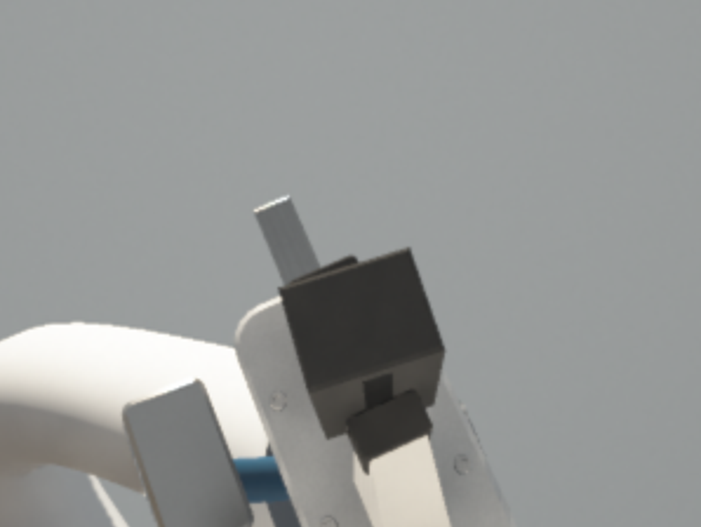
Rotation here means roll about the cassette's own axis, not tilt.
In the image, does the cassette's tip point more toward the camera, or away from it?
toward
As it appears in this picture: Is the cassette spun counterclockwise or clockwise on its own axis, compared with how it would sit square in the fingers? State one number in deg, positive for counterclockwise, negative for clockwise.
-6.5
